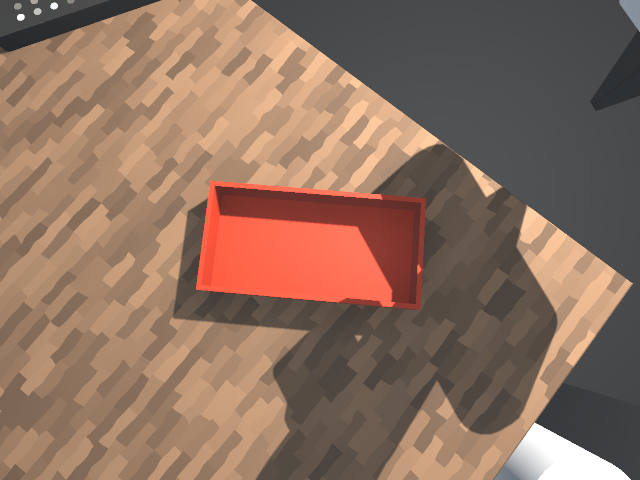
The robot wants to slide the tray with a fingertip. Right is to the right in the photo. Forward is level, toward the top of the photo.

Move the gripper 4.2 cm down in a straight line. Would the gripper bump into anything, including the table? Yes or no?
No
